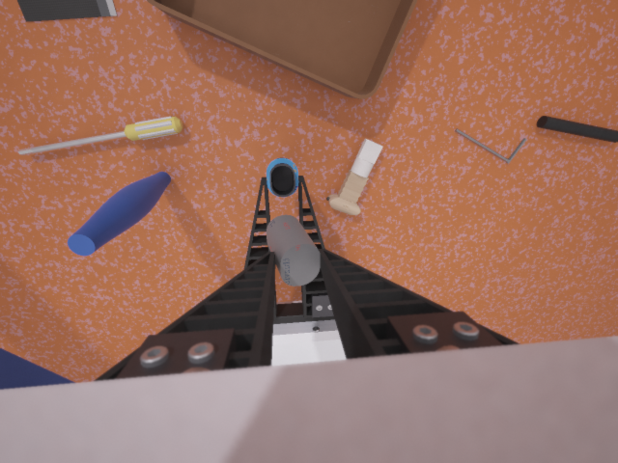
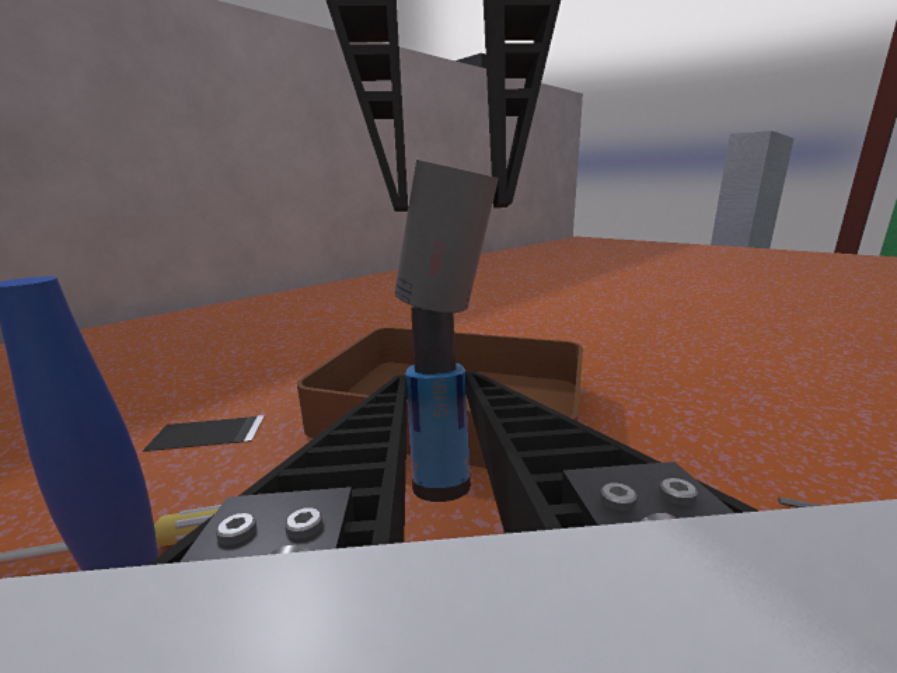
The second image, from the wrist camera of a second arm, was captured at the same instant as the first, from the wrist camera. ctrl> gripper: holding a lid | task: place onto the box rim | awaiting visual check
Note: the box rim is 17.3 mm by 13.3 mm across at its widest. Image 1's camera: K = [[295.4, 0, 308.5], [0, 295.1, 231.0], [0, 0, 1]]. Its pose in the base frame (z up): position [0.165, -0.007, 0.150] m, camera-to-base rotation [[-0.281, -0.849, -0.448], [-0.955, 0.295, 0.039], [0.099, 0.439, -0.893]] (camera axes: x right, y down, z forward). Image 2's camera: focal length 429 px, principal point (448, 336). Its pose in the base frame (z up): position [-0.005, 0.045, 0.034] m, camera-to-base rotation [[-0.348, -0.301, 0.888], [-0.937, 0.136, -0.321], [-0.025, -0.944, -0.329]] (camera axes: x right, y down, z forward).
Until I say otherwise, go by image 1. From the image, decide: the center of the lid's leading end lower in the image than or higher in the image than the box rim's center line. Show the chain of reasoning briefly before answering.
Leading end at (283, 233), box rim at (282, 180)
Gap along the axis ≈ 3.9 mm
Pushed straight on, it lands at (283, 232)
Its miss has a component of 51.5 px down in the image
Scale that way ≈ 1.83 px/mm
Offset = 51.5 / 1.83 = 28.1 mm
Final answer: Lower
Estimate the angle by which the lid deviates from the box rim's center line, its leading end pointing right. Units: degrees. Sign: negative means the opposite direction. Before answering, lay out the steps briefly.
Leading end at (283, 233)
30 mm back along its center line: (300, 264)
If it were straight, that would be at (284, 250)
The difference has a component of 16.1 px right
At about 2.24 px/mm, that's 16.1 / 2.24 = 7.2 mm
Its back end leans asin(7.2 / 30) = 14° that way, so its leading end points left
Final answer: -14
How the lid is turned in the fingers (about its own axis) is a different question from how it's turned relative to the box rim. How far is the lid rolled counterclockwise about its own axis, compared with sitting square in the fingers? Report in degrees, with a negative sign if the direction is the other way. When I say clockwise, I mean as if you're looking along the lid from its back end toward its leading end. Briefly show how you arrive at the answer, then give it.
Across its leading end, its midline runs from (266, 236) to (300, 231)
Square in the fingers, that would run from (266, 236) to (300, 230)
So it's rolled about 2° clockwise
Final answer: -2
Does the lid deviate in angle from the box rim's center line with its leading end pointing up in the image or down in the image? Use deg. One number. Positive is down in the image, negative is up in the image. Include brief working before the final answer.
Leading end at (283, 233)
30 mm back along its center line: (300, 264)
If it were straight, that would be at (284, 250)
The difference has a component of 15.6 px down in the image
At about 2.12 px/mm, that's 15.6 / 2.12 = 7.4 mm
Its back end leans asin(7.4 / 30) = 14° that way, so its leading end points up in the image
Final answer: -14
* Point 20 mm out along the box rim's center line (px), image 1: (282, 183)
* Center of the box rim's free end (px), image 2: (431, 306)
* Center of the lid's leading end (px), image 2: (431, 297)
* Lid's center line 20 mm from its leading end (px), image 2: (447, 217)
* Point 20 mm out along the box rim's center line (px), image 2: (428, 242)
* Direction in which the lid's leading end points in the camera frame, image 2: [-0.21, 0.91, 0.35]
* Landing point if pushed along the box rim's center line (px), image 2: (431, 312)
